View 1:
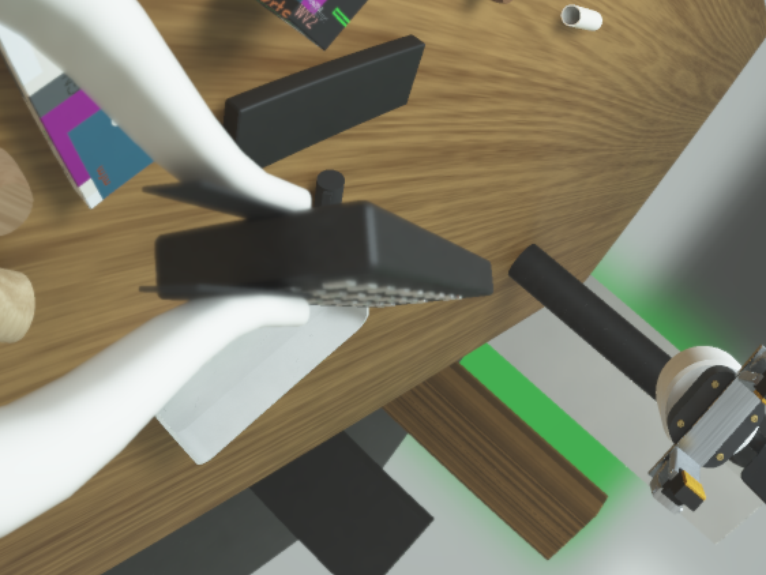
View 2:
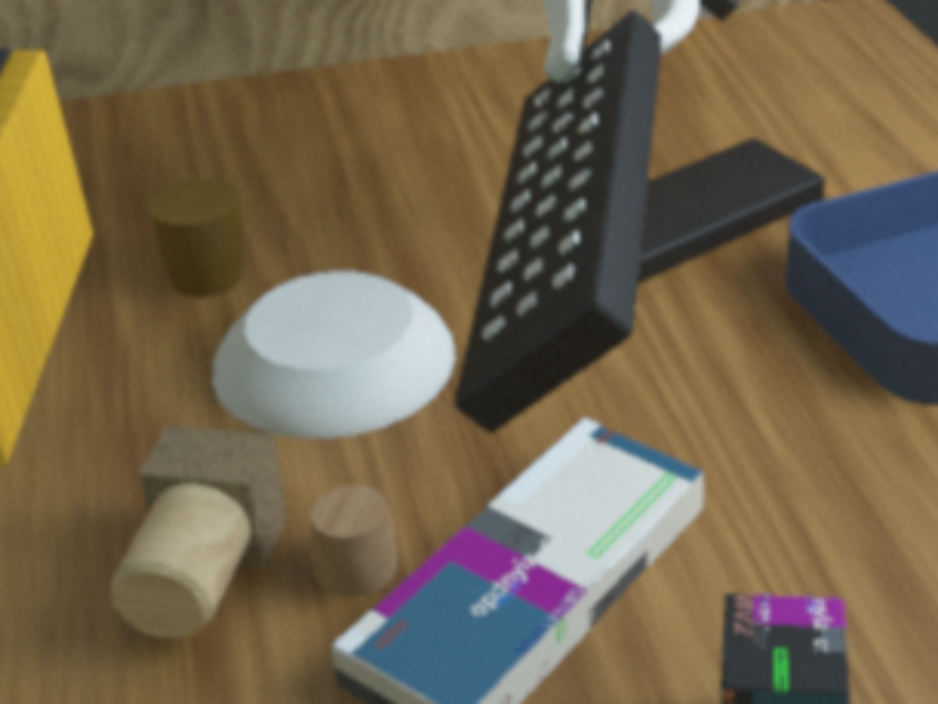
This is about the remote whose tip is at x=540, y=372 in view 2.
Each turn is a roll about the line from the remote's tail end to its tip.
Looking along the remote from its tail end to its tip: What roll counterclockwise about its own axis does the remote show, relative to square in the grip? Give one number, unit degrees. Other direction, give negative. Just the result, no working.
6
